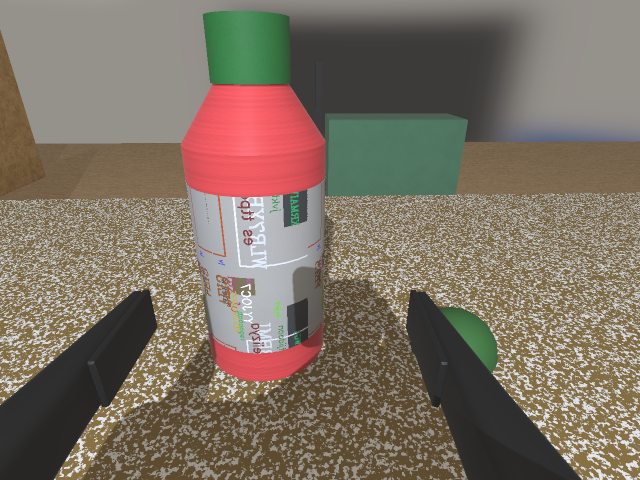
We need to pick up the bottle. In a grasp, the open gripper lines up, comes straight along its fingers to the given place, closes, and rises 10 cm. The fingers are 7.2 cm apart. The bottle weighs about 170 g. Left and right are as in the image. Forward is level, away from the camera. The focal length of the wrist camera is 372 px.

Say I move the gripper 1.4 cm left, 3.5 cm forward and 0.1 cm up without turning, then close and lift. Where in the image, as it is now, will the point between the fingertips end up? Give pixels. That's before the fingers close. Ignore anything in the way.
(250, 249)

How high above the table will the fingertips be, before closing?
5.7 cm

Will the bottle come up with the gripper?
No

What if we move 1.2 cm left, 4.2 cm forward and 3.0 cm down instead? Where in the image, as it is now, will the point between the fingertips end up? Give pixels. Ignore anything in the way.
(265, 309)

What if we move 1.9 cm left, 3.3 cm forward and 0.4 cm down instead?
(239, 264)

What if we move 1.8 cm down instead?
(283, 358)
